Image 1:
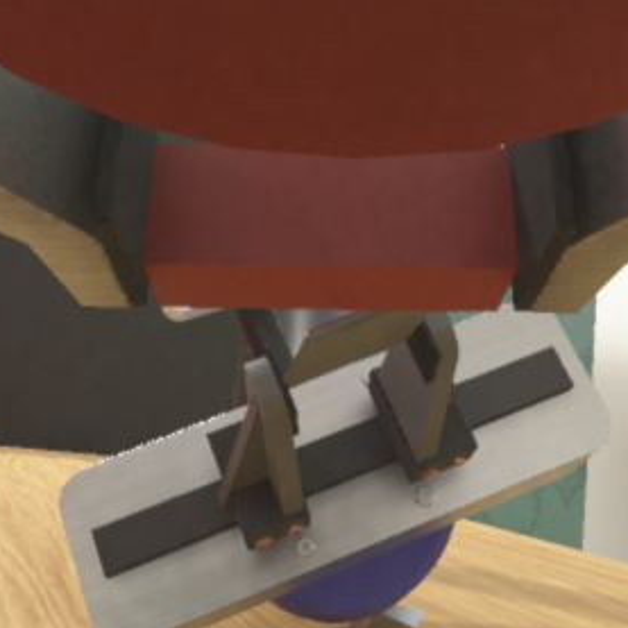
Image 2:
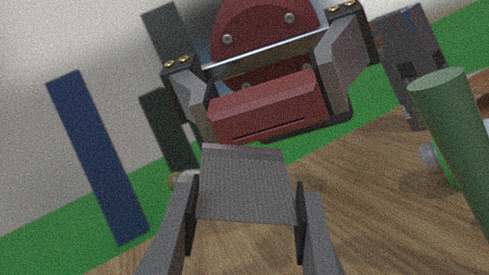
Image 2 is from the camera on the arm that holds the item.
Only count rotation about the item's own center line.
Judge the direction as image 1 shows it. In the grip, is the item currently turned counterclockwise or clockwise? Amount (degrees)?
Counterclockwise, 3°
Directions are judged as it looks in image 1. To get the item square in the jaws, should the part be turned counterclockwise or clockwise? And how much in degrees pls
Clockwise, 3°
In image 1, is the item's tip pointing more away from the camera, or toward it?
Toward
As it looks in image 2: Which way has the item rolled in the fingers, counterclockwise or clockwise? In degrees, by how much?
Clockwise, 3°
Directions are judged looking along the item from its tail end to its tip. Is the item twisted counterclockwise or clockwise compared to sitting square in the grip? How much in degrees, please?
Clockwise, 3°
